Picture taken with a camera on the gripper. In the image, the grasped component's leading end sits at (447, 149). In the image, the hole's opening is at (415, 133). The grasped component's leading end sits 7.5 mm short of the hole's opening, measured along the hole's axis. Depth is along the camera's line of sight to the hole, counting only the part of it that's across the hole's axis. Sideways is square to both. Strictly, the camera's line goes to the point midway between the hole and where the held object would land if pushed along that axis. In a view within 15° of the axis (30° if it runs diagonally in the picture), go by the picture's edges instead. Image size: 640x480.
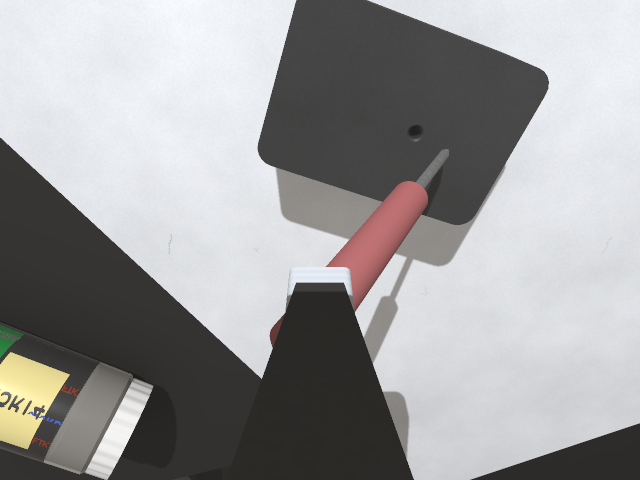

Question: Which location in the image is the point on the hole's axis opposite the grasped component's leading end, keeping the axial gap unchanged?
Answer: (419, 140)
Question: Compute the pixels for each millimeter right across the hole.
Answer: 3.0
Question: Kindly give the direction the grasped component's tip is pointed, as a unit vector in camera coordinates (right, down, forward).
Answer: [0.46, -0.47, 0.75]
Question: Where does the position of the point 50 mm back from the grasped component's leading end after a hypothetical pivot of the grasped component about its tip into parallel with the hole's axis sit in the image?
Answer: (493, 220)
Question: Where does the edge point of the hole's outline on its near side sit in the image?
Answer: (412, 127)
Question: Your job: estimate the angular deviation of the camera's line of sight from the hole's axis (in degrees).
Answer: 19°
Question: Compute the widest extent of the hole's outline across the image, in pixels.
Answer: 14 px
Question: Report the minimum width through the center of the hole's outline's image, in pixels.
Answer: 13 px
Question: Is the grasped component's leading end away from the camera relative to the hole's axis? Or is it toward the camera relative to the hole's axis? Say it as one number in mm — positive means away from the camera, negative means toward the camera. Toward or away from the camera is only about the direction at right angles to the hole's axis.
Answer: 8.2
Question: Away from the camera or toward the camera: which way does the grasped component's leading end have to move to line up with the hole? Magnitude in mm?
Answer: Toward, 8.2 mm
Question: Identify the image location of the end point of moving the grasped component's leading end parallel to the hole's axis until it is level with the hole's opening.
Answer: (443, 142)
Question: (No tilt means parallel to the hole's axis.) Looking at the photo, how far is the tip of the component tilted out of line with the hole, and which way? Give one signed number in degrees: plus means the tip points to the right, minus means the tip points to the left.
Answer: 21°
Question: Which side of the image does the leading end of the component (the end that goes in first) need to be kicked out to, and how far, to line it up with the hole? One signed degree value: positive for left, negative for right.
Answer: 21°
